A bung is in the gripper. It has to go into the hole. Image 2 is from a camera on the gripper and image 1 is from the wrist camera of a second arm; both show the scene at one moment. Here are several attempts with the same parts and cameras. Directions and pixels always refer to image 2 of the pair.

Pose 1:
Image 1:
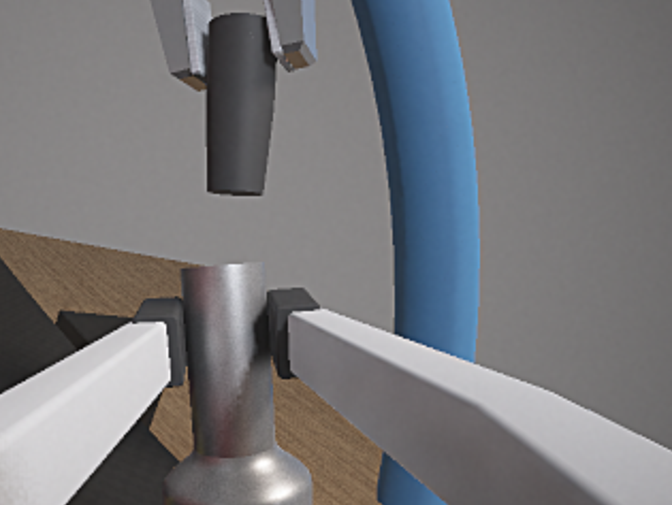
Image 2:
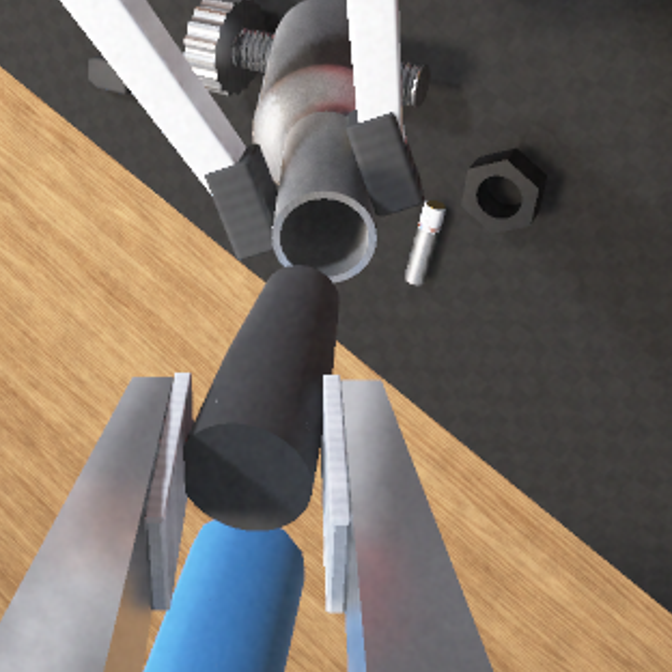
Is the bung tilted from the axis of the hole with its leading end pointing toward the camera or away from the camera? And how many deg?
toward, 1 deg
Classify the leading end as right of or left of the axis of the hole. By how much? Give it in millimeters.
left, 4 mm
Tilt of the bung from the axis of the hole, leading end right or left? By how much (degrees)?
right, 8 deg
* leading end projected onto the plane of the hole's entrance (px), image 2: [304, 250]
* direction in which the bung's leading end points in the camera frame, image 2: [0.18, -0.40, 0.90]

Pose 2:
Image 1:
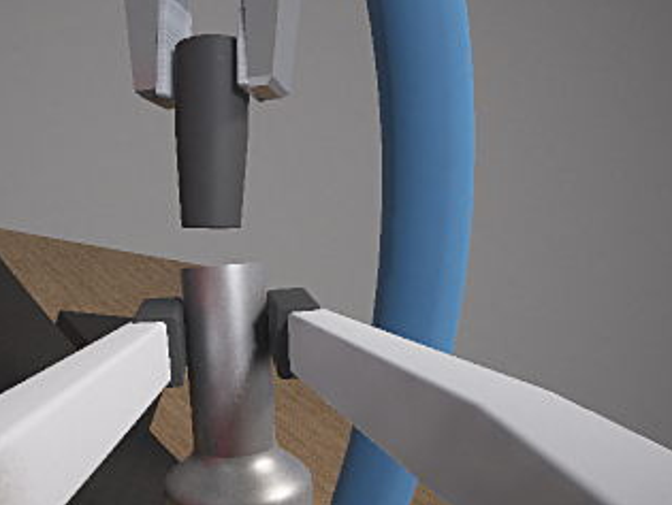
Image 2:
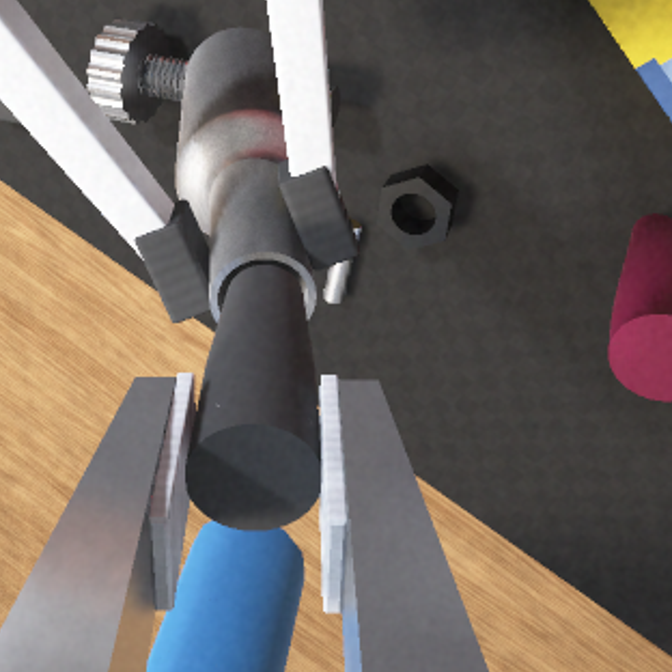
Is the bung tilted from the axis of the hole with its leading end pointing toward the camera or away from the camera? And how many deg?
0 deg
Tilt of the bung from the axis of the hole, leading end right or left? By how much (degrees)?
right, 5 deg
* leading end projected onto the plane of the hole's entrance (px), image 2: [262, 272]
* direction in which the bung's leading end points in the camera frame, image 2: [0.00, -0.40, 0.92]
